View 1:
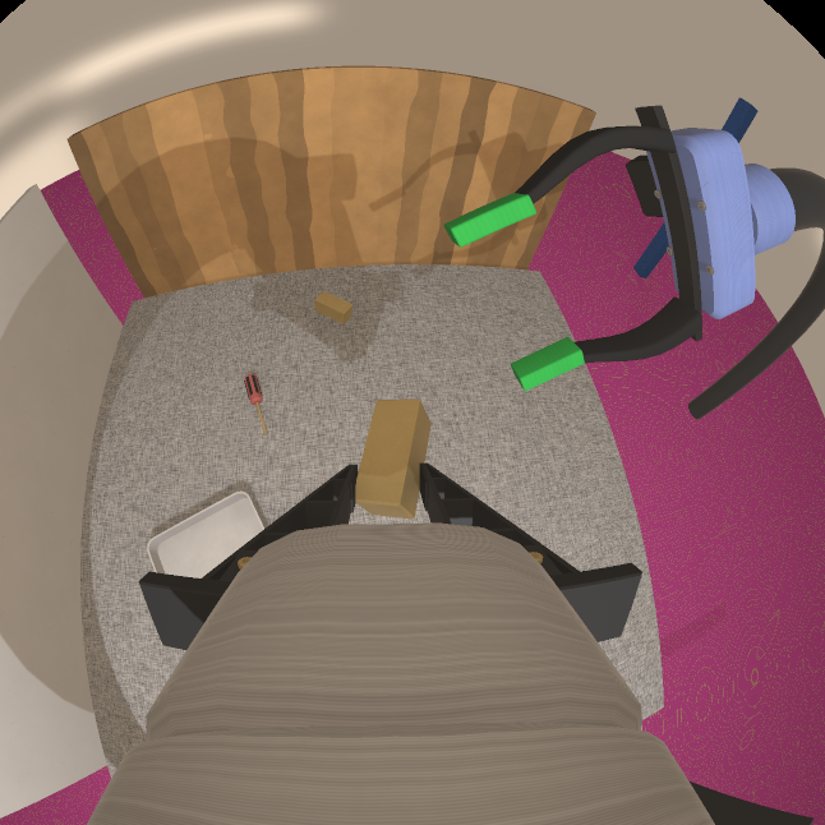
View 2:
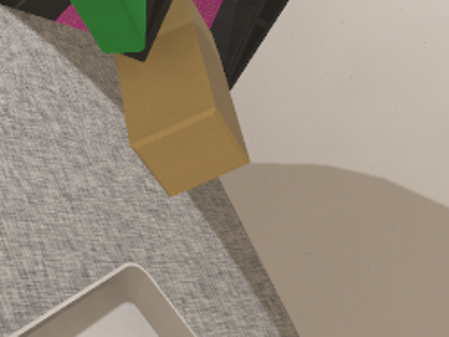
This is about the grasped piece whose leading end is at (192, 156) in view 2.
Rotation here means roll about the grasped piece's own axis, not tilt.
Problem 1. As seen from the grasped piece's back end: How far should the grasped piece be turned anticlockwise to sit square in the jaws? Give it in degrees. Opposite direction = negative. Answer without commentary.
-19.3
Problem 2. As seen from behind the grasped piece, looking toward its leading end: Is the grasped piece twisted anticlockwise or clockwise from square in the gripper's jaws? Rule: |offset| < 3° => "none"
anticlockwise
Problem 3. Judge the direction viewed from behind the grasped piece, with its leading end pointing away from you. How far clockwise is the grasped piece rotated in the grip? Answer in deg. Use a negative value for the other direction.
-19.3
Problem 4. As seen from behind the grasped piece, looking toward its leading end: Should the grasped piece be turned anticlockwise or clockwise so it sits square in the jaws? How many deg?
clockwise, 19.3°
